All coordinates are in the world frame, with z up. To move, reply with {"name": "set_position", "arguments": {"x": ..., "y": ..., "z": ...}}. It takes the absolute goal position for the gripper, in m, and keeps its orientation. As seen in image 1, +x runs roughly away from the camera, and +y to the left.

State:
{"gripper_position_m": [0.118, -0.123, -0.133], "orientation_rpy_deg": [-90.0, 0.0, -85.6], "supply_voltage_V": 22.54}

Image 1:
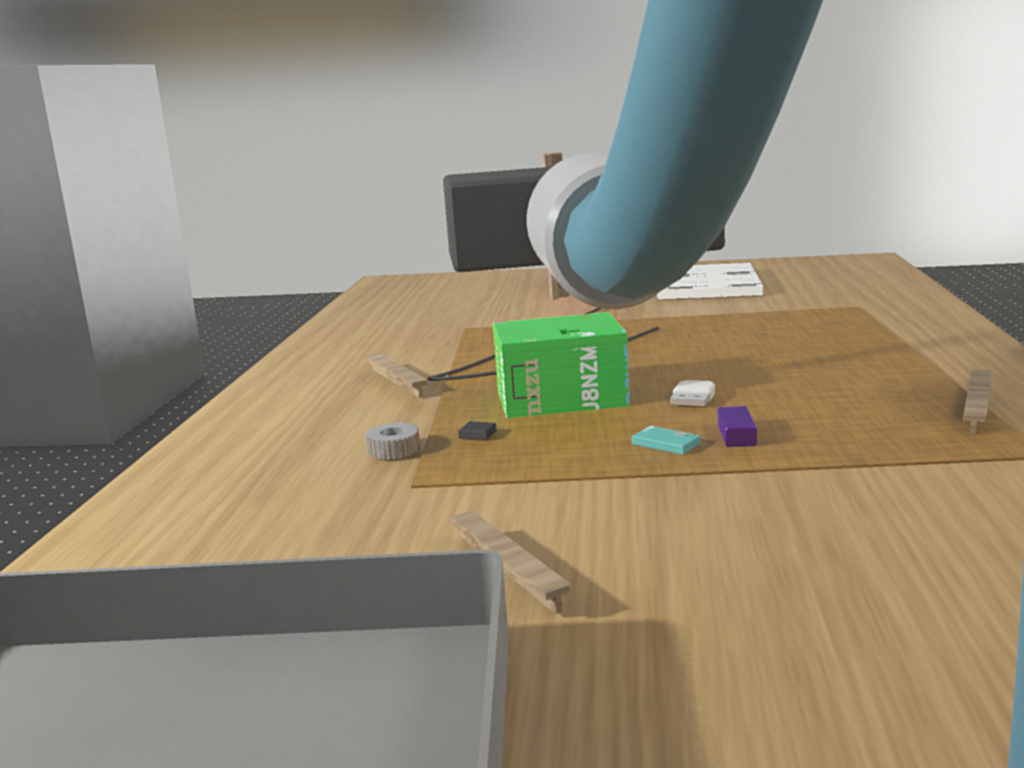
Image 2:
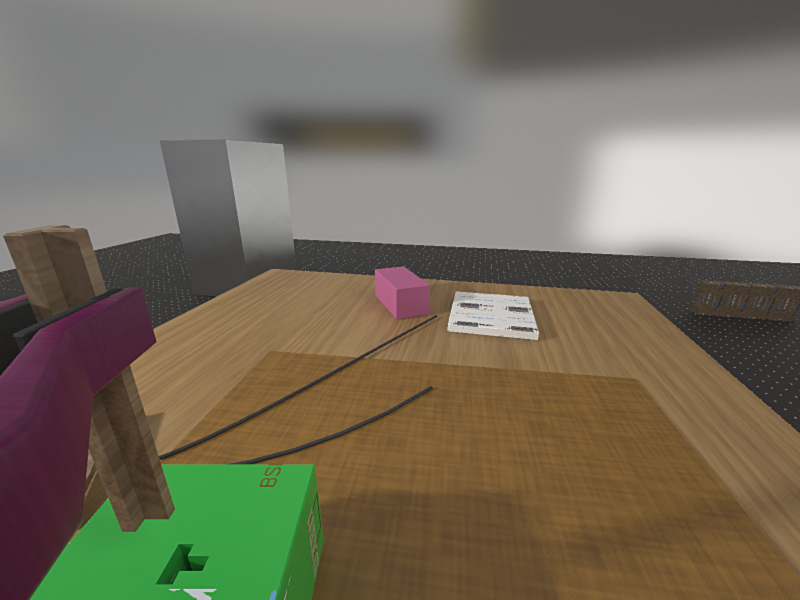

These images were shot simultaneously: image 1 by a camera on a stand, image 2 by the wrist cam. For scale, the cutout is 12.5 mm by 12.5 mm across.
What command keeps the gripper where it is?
{"name": "set_position", "arguments": {"x": 0.118, "y": -0.123, "z": -0.133}}
